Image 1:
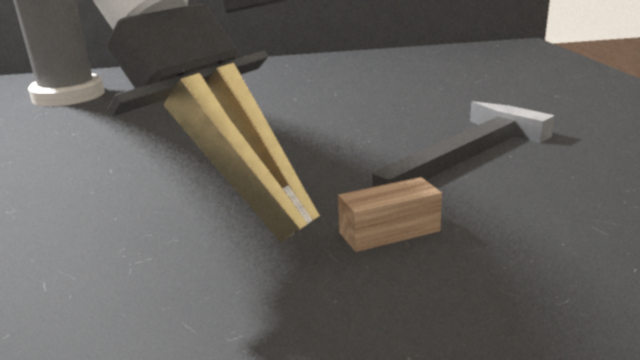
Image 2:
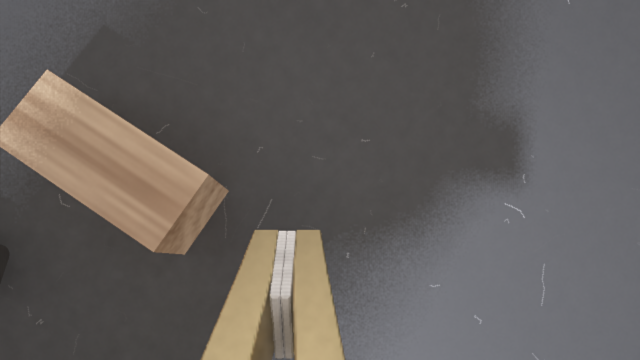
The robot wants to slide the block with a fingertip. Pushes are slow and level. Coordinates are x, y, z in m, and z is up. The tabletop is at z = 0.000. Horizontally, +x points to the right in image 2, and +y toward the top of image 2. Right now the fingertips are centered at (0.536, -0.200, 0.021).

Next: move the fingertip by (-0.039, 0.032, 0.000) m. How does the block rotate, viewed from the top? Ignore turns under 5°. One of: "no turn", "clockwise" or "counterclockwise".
counterclockwise
